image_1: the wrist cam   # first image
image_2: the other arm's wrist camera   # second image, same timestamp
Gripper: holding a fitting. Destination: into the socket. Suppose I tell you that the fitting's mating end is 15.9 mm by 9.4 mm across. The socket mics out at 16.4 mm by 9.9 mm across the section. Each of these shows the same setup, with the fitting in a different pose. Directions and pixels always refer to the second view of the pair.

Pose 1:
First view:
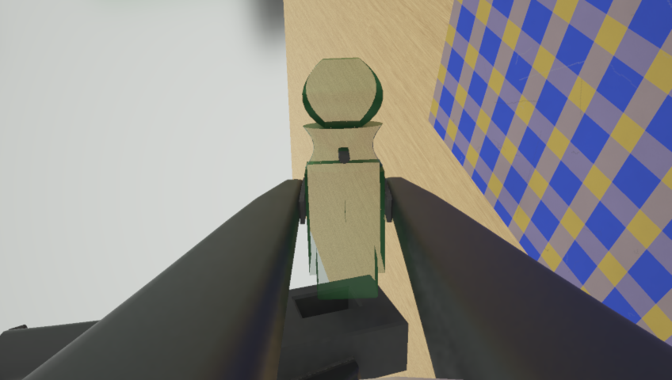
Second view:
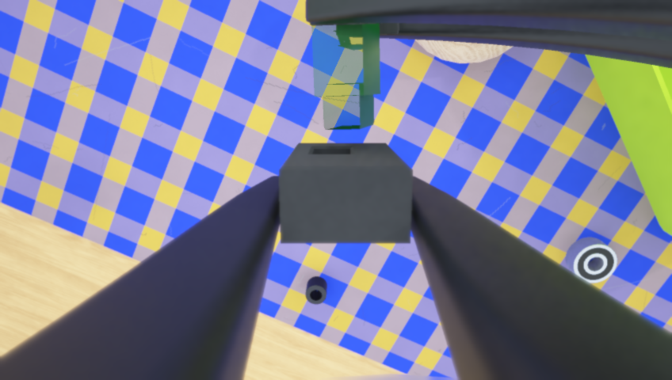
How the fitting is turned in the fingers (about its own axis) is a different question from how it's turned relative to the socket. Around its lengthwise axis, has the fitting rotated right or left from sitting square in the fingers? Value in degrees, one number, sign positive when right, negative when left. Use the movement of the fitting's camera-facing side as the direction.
0.2
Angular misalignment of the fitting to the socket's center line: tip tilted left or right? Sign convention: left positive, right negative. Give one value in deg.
-2.1
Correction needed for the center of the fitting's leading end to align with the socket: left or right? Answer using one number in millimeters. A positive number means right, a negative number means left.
-4.8
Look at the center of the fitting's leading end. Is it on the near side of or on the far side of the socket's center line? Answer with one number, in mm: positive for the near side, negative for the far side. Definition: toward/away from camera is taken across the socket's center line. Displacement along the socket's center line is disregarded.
-4.6

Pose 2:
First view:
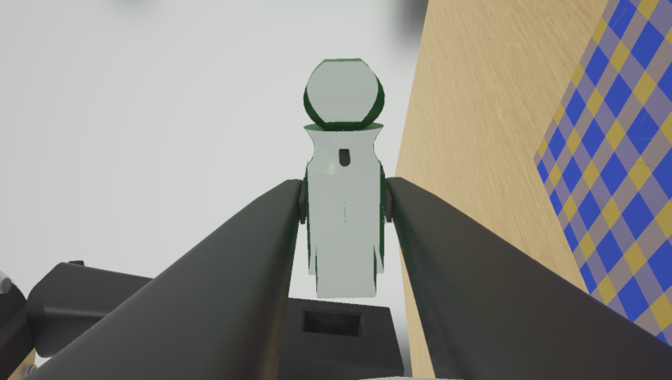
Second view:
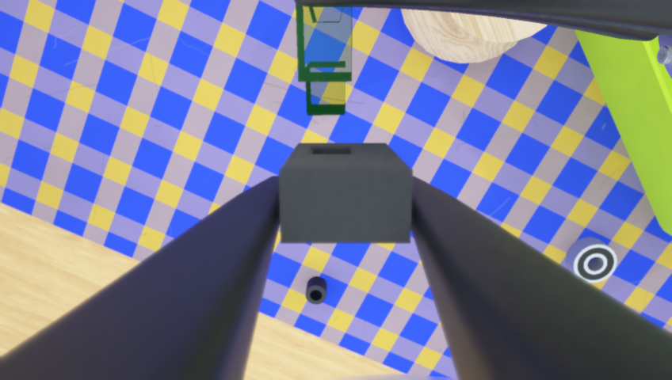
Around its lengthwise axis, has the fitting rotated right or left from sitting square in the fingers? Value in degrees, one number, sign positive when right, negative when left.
0.0
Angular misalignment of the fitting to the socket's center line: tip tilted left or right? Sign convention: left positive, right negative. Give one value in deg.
-0.7
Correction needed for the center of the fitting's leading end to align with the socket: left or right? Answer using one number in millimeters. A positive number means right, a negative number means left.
1.2
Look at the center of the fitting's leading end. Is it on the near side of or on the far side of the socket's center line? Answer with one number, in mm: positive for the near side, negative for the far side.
-2.1

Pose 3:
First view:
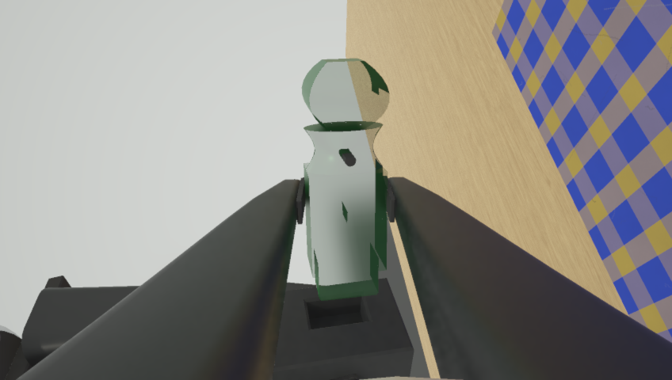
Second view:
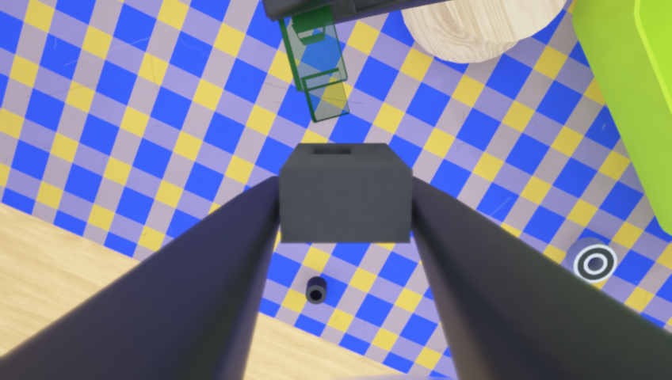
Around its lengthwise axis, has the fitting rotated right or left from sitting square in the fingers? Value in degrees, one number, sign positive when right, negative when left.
9.2
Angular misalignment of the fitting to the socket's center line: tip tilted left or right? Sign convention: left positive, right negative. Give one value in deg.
-14.7
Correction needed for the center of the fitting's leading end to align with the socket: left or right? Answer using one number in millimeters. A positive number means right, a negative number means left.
-0.1
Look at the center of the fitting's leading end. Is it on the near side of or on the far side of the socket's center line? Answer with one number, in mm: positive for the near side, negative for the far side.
-2.3

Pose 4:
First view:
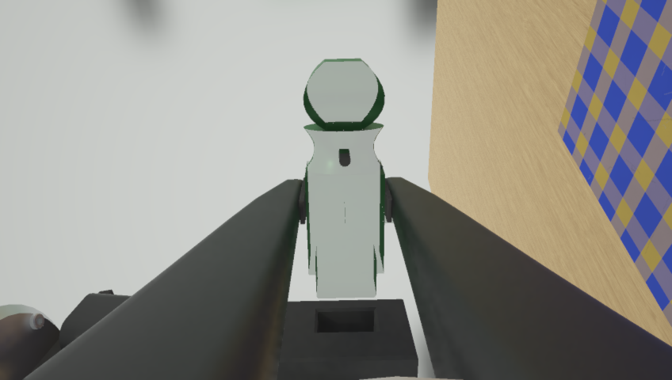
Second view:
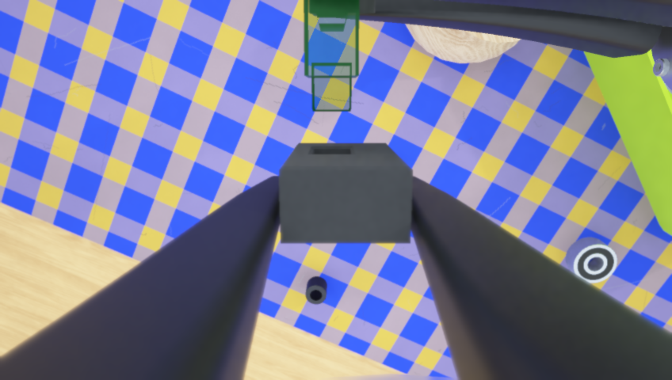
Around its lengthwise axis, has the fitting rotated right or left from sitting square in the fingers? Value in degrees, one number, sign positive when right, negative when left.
0.0
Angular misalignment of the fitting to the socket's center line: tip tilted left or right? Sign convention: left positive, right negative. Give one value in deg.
0.0
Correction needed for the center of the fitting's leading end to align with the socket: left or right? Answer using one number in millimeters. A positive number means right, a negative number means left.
0.0
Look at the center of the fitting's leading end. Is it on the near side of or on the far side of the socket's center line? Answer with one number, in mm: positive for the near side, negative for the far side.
0.0

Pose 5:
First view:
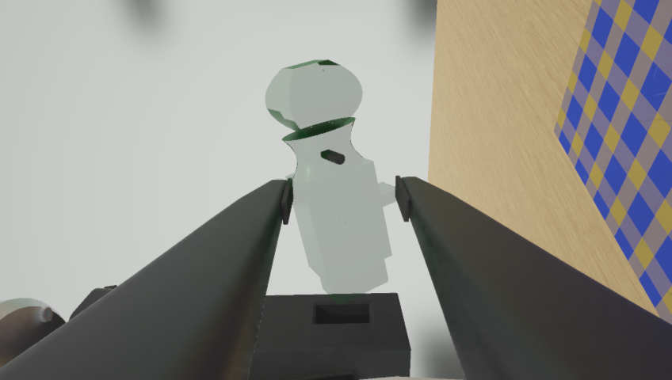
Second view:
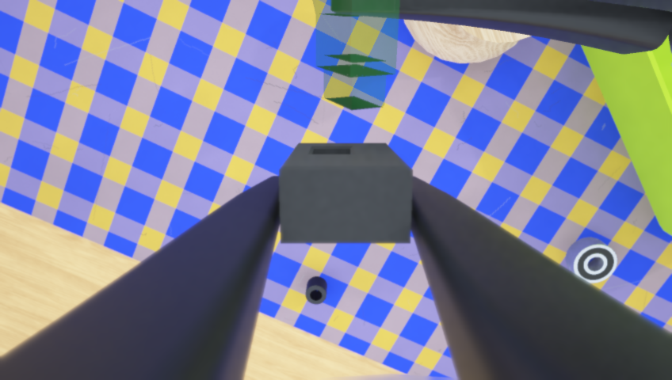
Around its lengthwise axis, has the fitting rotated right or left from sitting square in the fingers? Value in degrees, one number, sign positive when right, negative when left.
26.5
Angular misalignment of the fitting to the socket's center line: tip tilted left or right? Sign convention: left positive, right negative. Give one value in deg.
0.9
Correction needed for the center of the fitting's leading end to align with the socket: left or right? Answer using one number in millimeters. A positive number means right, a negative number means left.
-5.4
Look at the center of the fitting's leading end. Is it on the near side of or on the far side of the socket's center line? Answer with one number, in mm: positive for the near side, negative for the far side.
-3.7

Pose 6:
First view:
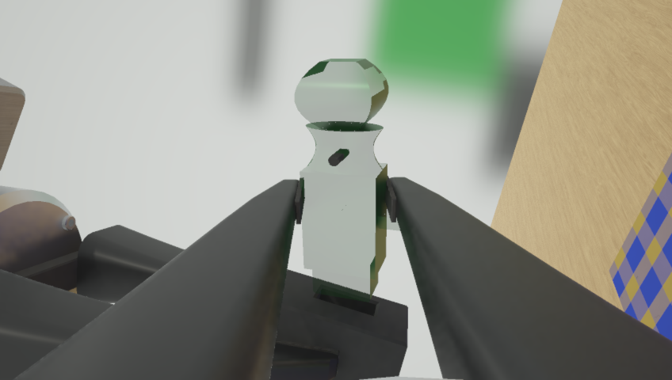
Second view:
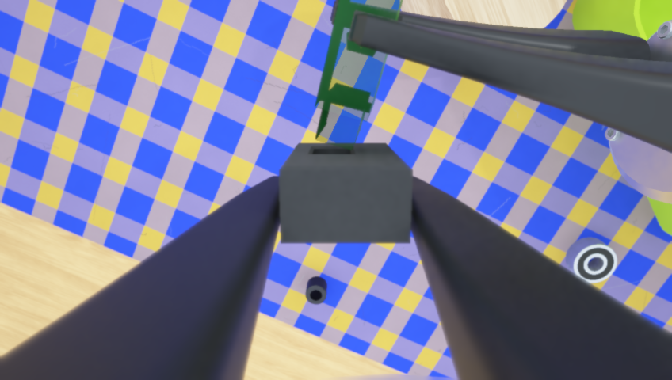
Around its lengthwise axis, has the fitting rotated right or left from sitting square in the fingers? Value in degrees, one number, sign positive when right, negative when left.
-19.0
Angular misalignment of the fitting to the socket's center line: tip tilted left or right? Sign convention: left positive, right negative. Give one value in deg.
13.6
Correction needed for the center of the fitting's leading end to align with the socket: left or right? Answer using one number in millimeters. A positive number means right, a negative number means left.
-1.7
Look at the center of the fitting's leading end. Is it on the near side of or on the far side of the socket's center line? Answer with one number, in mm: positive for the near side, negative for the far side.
1.0
